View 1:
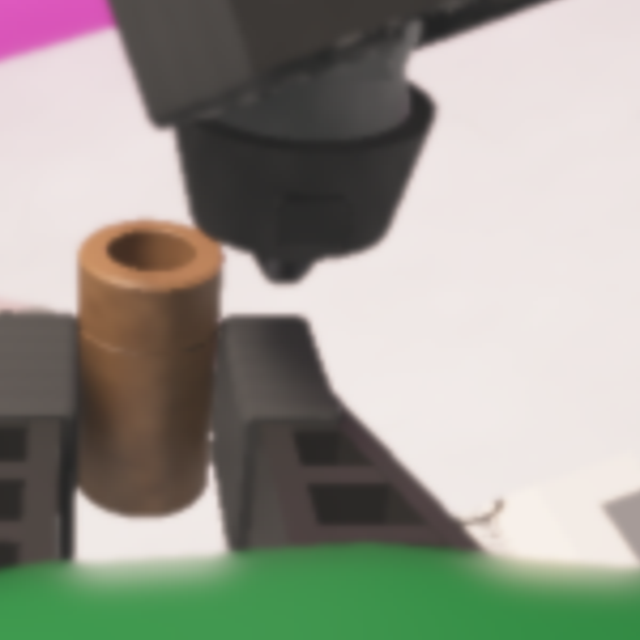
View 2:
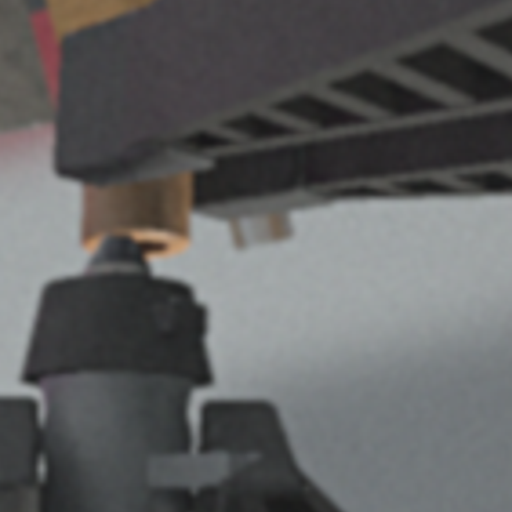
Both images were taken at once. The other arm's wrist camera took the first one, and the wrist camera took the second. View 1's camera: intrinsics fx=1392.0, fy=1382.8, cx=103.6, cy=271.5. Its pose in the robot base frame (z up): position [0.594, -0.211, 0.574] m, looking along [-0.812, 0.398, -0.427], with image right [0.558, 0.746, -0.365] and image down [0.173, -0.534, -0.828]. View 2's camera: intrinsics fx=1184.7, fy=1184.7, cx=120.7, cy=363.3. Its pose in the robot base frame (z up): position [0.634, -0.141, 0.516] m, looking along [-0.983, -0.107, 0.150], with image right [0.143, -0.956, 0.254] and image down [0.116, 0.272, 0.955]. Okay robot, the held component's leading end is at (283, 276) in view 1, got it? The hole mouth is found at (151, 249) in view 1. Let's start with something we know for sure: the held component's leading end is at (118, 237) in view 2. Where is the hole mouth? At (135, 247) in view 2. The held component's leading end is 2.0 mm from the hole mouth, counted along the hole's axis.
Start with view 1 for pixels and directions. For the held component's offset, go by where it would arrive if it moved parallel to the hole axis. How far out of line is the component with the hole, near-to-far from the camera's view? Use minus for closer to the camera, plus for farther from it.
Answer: -6.8 mm

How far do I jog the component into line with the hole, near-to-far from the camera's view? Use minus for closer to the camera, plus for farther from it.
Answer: +6.8 mm

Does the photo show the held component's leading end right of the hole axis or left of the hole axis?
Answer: right
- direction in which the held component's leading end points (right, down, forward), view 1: [-0.02, 0.88, 0.48]
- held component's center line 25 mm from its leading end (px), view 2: (115, 482)
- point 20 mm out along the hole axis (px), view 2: (133, 424)
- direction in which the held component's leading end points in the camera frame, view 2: [0.01, -0.99, 0.14]
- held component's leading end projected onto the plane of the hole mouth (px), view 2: (118, 218)
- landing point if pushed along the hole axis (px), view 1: (280, 298)
